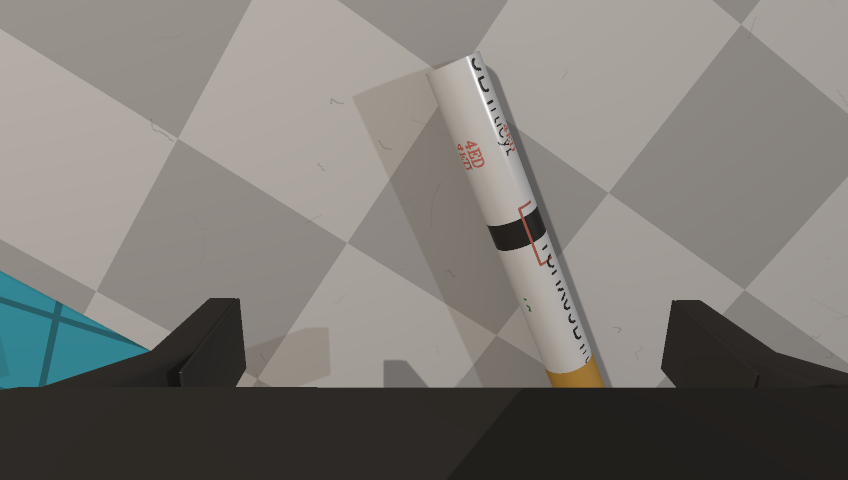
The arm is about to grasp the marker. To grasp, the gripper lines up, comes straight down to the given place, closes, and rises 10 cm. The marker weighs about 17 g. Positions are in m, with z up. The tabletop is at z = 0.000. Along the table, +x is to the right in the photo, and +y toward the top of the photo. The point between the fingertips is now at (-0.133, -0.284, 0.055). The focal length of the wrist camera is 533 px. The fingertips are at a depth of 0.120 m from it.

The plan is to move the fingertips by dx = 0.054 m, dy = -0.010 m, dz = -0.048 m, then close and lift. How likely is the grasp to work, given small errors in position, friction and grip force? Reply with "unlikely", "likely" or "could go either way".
could go either way
